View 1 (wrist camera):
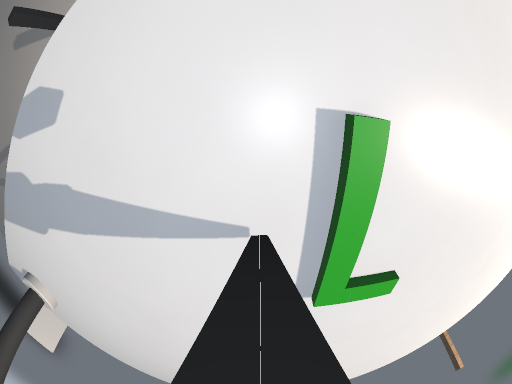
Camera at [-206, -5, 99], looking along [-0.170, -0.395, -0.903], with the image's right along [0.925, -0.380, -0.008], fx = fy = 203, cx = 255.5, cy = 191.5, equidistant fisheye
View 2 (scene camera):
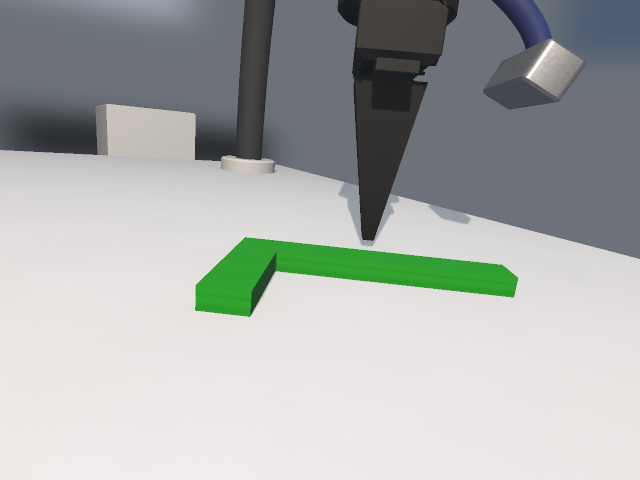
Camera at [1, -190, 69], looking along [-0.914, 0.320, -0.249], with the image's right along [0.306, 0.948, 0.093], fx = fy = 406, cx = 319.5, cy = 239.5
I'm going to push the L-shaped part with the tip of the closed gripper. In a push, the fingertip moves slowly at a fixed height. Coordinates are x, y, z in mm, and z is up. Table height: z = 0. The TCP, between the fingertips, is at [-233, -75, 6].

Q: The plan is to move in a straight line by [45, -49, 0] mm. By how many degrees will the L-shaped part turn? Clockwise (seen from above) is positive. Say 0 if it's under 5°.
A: -8

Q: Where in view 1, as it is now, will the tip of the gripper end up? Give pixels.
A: [344, 267]

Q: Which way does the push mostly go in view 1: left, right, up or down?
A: right

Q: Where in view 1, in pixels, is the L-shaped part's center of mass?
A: [354, 253]

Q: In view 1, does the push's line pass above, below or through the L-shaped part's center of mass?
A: Below it
